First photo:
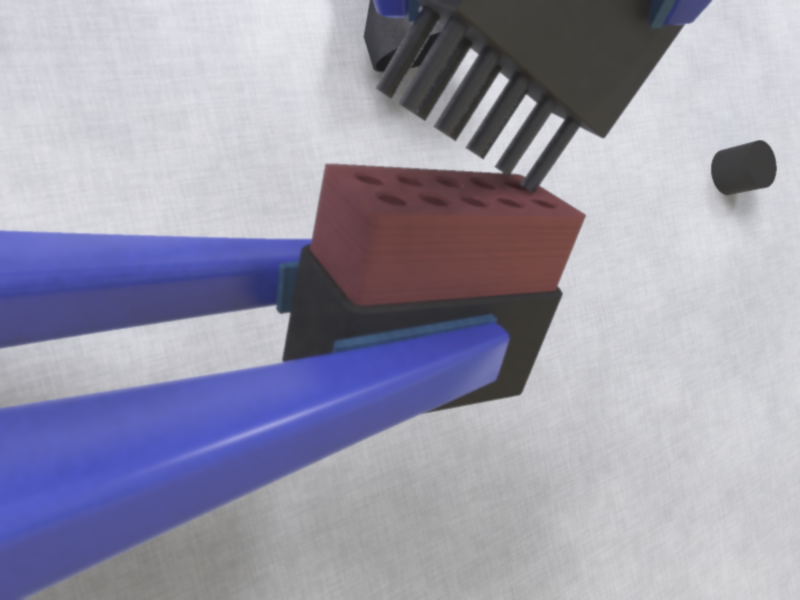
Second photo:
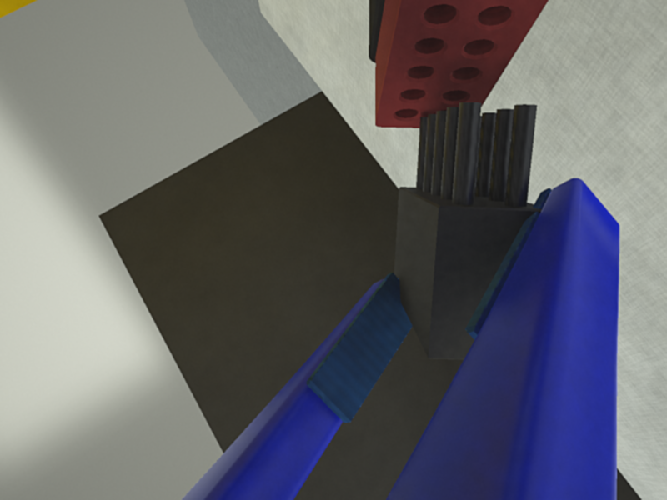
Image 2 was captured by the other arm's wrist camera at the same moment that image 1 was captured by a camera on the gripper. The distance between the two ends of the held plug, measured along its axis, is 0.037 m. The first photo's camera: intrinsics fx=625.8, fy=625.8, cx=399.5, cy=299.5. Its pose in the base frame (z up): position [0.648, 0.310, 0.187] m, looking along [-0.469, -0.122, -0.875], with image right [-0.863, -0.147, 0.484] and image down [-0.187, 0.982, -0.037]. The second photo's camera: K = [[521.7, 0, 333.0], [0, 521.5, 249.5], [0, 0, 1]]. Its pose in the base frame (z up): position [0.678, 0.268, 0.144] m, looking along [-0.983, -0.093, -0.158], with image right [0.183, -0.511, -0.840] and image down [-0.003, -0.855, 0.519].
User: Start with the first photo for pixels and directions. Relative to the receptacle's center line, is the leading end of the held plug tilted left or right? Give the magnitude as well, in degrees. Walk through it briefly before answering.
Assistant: Leading end at (460, 144)
20 mm back along its center line: (527, 39)
If it were straight, that would be at (494, 22)
The difference has a component of 36.7 px right
At about 6.17 px/mm, that's 36.7 / 6.17 = 5.9 mm
Its tail end leans asin(5.9 / 20) = 17° that way, so its leading end points left
Answer: Left, 17°

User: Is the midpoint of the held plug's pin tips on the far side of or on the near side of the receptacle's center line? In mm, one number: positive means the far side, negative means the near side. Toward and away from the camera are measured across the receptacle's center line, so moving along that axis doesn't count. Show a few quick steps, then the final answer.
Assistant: The first photo: leading end at (460, 144), receptacle at (461, 190)
The second photo: leading end at (468, 112), receptacle at (443, 75)
Let g be the gap along the axis, d the offset away from the first photo's camera, and s the offset to the right in the first photo
s ≈ -2.4 mm
In the first photo it looks 7.5 mm out along the axis: 0.95 g + 0.3 d = 7.5
In the second photo it looks 4.1 mm across the axis (right is positive): 0.62 d - 0.78 s = 4.1
Solving: g = 6.8 mm, d = 3.6 mm
Answer: +3.6

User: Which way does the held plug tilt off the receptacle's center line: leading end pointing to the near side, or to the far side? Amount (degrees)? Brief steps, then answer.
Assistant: If it were straight, the held plug would be seen about 76° from end-on
It's seen about 90° from end-on
Its tail end leans 90 - 76 = 14° to the far side, so its leading end points to the near side
Answer: Near side, 14°

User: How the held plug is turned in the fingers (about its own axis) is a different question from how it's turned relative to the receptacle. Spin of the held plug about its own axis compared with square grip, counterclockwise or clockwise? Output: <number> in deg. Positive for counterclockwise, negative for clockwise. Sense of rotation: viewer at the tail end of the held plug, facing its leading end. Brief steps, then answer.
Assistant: Across its leading end, its midline runs from (387, 96) to (518, 183)
Square in the fingers, that would run from (374, 88) to (542, 198)
So it's rolled about 34° counterclockwise
Answer: +34

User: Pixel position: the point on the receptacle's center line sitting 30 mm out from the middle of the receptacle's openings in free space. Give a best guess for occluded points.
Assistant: (515, 5)

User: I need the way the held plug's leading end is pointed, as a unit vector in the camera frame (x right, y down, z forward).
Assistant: [-0.53, 0.81, 0.25]

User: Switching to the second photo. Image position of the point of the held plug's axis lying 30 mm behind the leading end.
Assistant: (455, 279)

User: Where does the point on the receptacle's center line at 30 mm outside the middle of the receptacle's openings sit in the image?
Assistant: (446, 241)

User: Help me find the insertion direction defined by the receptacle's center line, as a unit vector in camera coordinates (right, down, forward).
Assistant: [0.02, -0.98, 0.19]

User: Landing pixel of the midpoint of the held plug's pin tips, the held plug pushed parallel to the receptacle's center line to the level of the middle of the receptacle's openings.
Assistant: (467, 77)

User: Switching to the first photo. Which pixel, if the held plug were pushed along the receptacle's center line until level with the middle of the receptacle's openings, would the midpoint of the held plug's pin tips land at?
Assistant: (449, 181)
